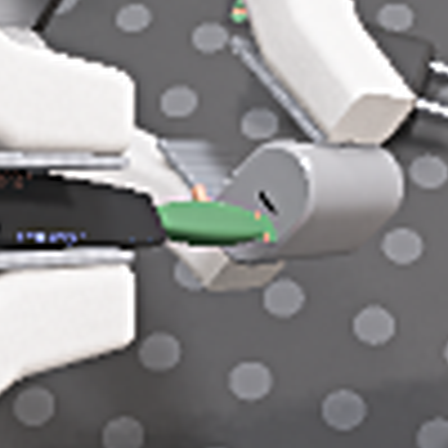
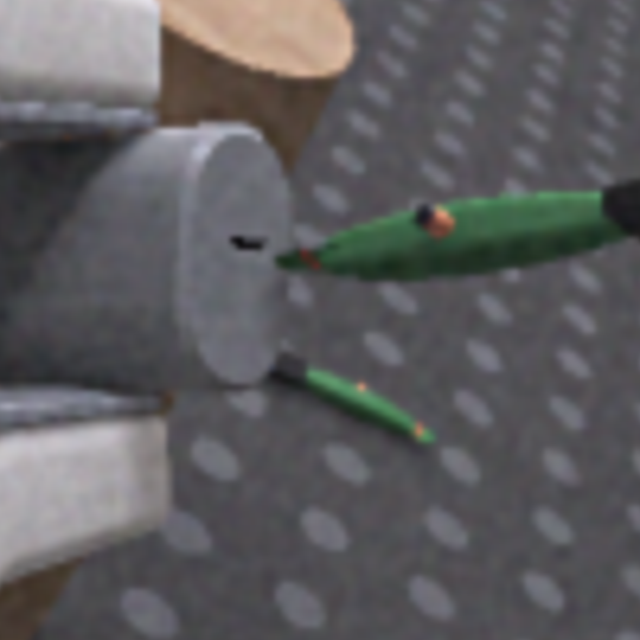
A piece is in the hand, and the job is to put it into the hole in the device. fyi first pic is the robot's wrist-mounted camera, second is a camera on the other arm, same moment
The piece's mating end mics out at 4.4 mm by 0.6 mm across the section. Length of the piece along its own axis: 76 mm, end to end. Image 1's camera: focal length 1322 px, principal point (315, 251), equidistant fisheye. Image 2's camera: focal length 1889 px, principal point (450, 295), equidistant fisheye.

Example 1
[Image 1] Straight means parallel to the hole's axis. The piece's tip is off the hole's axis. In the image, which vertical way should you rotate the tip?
Up
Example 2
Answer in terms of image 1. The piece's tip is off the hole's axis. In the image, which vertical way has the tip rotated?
Down
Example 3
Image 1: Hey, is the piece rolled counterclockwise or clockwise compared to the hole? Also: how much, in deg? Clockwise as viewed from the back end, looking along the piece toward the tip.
Hard to tell from this view: somewhere between 25 deg clockwise and 7 deg counterclockwise. I'd look again from closer, or from another side.
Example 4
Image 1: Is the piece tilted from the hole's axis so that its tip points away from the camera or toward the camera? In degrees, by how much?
Away, 5 deg
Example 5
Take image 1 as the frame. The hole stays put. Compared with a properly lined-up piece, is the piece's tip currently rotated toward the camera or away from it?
The tip is rotated 5° away from the camera.
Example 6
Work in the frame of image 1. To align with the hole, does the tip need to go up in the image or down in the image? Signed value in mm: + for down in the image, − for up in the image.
-4
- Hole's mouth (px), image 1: (266, 203)
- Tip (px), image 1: (273, 228)
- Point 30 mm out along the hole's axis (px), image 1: (134, 208)
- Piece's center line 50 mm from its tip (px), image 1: (56, 213)
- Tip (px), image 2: (280, 267)
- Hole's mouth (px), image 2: (248, 244)
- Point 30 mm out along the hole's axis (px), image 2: (593, 237)
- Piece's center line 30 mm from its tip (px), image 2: (618, 216)
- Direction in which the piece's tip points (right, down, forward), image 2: [-0.85, 0.11, 0.52]
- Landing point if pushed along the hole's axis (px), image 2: (277, 267)
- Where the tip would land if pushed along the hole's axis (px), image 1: (274, 228)
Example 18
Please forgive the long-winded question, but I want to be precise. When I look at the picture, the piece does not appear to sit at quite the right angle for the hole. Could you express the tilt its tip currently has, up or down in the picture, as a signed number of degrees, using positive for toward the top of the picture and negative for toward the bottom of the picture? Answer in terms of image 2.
-6°
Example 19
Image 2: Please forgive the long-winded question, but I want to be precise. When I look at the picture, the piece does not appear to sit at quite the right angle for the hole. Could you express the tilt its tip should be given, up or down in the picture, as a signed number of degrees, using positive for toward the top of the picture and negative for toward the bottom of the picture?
+6°
